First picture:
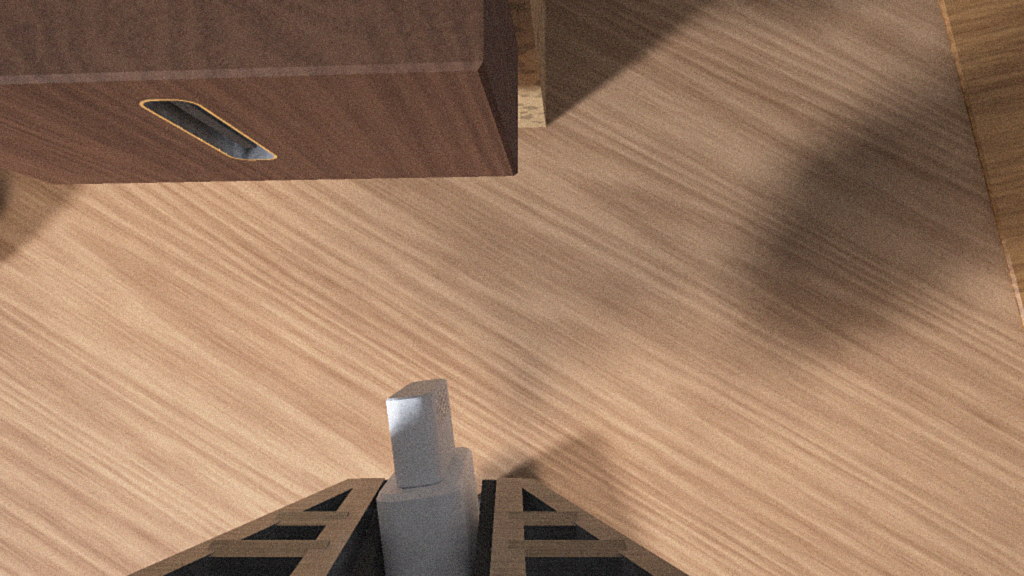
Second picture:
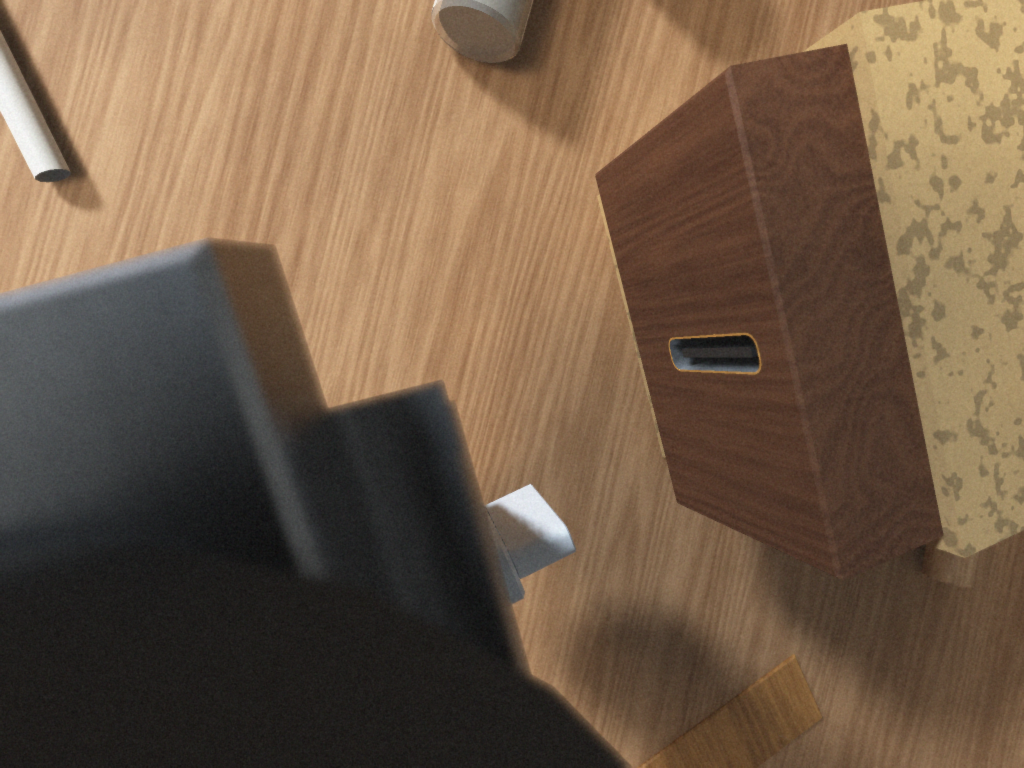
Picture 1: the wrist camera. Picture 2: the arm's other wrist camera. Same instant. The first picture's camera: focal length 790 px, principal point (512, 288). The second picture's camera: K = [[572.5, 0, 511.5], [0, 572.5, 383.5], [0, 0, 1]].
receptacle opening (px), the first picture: (216, 133)
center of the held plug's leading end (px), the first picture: (419, 387)
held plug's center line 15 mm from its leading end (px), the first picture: (434, 508)
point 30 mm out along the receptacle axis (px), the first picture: (208, 403)
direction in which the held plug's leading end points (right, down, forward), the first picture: [-0.13, -0.99, 0.04]
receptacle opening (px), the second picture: (709, 354)
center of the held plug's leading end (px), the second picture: (551, 514)
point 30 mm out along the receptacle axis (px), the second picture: (535, 409)
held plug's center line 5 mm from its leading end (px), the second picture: (525, 526)
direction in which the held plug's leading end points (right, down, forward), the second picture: [0.90, -0.40, 0.15]
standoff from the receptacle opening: 0.029 m
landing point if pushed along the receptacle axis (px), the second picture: (693, 462)
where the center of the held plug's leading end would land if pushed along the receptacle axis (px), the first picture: (421, 158)
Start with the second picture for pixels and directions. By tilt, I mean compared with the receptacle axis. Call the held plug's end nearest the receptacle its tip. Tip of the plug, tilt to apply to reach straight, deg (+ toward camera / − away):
-5°
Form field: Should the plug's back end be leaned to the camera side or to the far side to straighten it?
The back end should be leaned 5° to the camera side.
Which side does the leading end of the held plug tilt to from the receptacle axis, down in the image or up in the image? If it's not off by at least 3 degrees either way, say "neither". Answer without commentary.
up
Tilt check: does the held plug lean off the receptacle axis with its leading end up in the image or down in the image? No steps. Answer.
up
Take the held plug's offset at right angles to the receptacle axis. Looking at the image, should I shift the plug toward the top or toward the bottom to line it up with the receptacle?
Shift it toward the top of the image.
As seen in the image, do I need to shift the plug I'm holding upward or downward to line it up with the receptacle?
upward
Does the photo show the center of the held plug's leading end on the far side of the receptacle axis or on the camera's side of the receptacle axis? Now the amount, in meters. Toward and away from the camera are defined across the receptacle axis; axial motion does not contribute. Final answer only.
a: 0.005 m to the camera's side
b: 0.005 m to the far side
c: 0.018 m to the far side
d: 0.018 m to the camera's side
c
